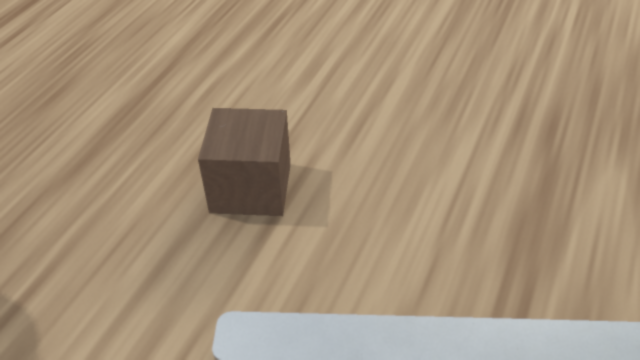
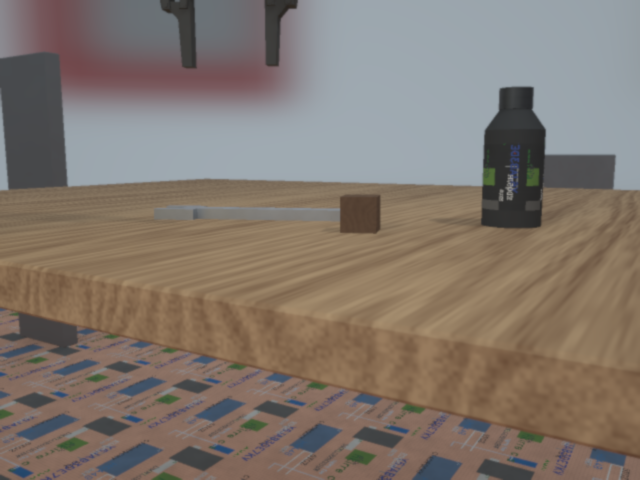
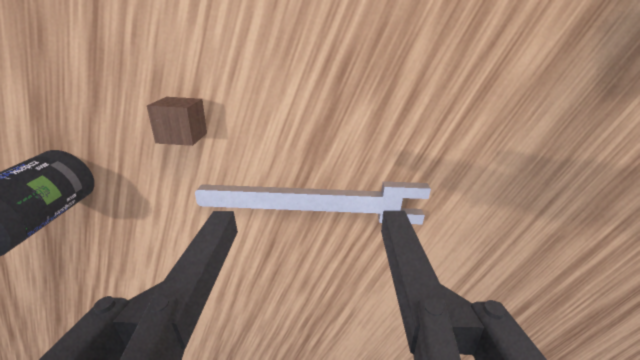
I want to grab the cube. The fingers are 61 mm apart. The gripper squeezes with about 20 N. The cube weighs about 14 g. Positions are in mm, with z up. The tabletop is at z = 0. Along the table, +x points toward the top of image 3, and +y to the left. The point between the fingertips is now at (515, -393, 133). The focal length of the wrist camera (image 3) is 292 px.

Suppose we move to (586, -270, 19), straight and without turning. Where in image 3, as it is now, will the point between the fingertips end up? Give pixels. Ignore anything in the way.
(130, 26)

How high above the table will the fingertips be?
19 mm

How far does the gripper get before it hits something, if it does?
All the way

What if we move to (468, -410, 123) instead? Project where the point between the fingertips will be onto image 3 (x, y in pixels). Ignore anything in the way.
(342, 285)

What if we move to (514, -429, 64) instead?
(372, 159)
